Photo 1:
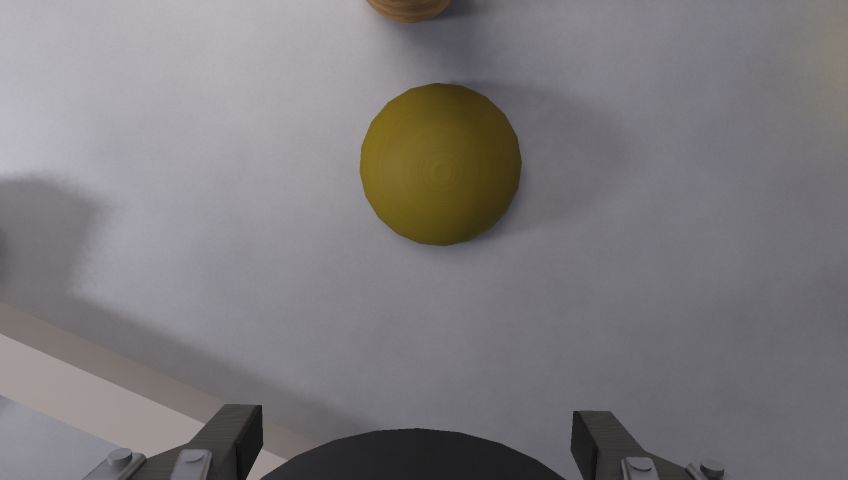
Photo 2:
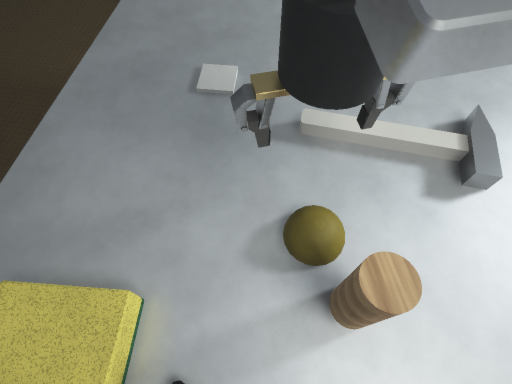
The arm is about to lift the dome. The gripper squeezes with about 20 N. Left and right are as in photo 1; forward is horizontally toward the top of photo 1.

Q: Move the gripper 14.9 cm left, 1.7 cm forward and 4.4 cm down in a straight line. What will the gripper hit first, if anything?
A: Nothing
